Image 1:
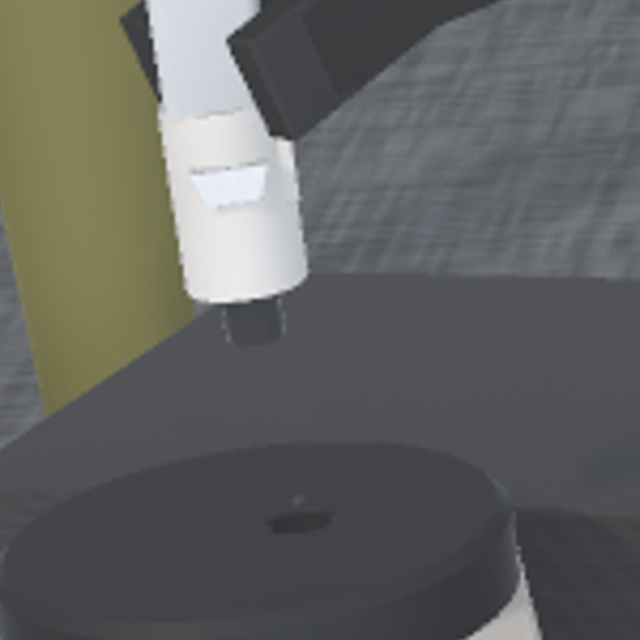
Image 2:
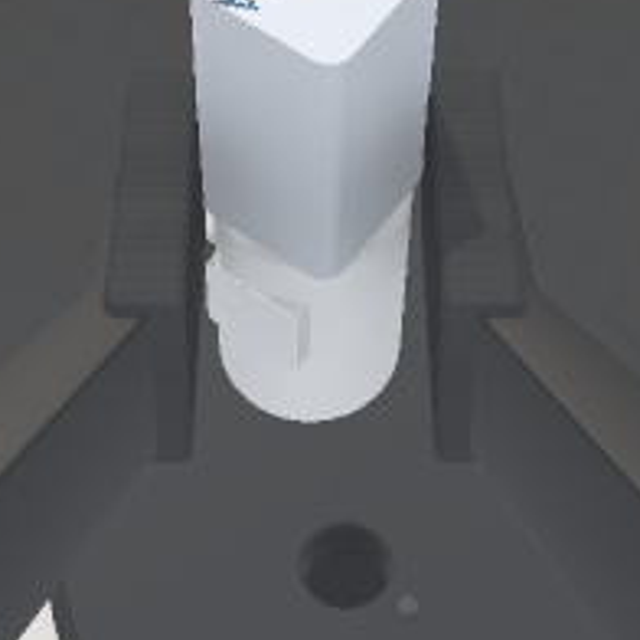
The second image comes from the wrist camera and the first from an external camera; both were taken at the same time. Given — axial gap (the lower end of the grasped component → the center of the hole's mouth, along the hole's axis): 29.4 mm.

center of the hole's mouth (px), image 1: (300, 520)
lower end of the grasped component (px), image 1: (256, 337)
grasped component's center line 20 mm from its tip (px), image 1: (234, 197)
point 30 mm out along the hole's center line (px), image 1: (273, 316)
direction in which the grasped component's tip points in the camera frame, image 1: [0.12, 0.96, 0.25]
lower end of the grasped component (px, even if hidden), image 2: (308, 381)
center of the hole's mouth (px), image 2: (346, 565)
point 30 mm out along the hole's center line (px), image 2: (351, 438)
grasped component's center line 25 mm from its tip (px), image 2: (311, 241)
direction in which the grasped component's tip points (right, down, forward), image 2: [-0.01, 0.57, 0.82]
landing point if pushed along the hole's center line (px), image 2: (307, 510)
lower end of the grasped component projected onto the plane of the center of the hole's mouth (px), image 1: (284, 539)

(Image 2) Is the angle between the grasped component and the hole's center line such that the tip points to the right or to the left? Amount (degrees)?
0 degrees

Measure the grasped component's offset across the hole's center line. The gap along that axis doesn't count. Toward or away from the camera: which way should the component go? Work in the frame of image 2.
Toward the camera

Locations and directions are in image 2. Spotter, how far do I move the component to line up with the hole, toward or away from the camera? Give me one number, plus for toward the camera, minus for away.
+6.0 mm

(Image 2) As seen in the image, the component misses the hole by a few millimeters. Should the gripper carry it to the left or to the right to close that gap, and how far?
To the right, 4.1 mm

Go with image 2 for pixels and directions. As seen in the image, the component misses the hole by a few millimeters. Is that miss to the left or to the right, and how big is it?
To the left, 4.1 mm
